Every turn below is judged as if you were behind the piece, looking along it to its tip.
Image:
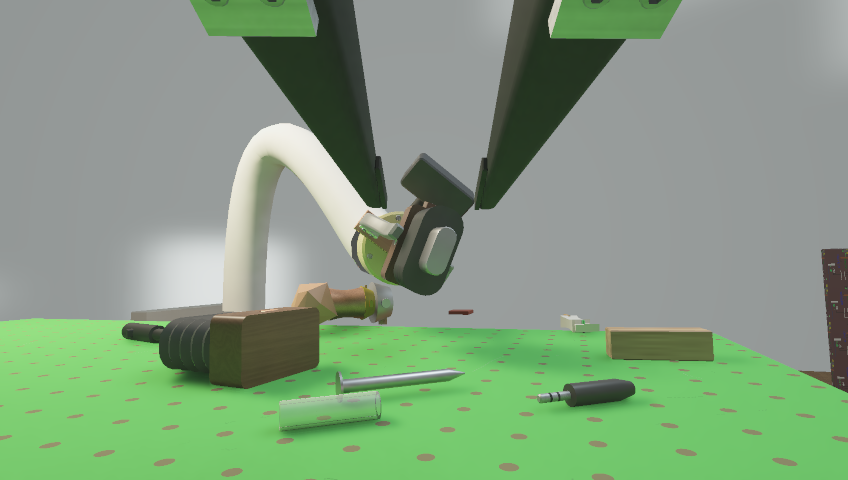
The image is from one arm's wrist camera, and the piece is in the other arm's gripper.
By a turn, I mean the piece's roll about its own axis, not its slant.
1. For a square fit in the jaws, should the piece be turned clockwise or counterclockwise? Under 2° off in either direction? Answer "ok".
Counterclockwise

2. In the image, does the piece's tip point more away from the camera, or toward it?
Toward

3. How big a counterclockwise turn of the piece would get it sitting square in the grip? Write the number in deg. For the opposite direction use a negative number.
14.9
